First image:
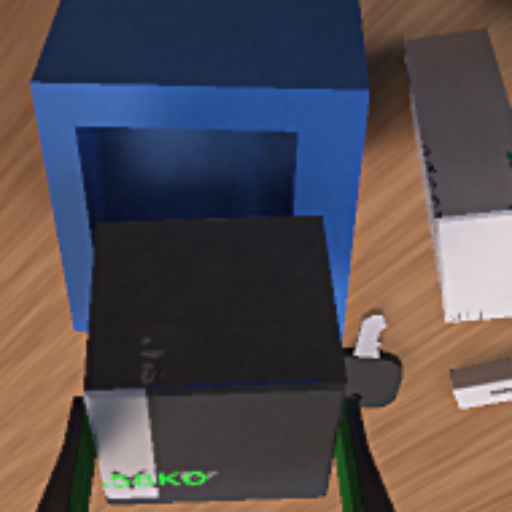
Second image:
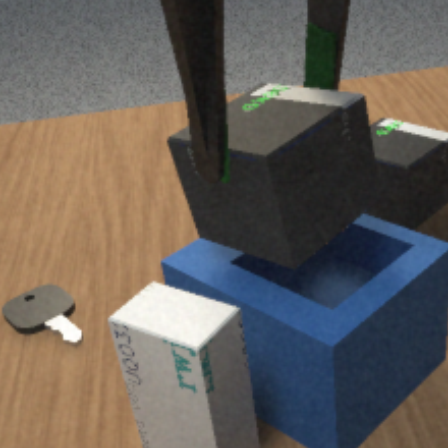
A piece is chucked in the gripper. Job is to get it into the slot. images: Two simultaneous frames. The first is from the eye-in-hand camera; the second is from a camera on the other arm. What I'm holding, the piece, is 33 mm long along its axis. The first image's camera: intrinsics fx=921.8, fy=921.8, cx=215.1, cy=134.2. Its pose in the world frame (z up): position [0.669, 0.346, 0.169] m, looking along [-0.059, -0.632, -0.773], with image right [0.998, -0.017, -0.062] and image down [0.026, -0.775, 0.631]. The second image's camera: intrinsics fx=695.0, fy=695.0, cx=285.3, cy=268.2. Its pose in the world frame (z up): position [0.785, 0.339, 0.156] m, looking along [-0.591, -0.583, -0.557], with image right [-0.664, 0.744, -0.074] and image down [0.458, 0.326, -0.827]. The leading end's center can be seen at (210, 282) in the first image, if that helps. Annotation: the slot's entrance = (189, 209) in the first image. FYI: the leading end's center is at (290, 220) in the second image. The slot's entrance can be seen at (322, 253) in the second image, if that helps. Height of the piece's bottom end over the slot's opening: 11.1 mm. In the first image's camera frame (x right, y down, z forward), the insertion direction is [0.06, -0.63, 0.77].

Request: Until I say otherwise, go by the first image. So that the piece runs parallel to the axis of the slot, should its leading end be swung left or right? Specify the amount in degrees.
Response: 6° right

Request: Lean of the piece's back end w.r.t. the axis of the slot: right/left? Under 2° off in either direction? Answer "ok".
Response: right

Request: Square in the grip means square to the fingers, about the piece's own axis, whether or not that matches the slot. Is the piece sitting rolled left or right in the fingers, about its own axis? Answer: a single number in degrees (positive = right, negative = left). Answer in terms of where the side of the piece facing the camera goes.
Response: 0

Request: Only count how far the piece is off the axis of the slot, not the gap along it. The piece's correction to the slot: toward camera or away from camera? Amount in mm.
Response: Toward camera, 7.1 mm.

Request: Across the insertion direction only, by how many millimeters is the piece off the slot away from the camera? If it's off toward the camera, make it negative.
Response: +7.1 mm

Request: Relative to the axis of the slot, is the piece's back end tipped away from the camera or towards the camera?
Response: away

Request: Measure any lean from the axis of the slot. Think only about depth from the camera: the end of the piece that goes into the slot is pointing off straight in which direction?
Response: Toward the camera

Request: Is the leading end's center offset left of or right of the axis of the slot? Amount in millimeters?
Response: 5.3 mm right
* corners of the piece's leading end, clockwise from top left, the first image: (101, 222), (316, 215), (303, 334), (118, 340)
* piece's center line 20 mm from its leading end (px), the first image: (214, 380)
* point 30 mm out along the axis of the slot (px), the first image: (173, 337)
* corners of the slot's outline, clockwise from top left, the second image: (229, 262), (313, 208), (414, 245), (332, 310)
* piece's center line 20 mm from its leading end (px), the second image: (274, 158)
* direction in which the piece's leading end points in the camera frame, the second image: [0.21, 0.81, 0.55]
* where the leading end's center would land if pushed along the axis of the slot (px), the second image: (292, 252)
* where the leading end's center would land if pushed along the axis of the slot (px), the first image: (214, 239)
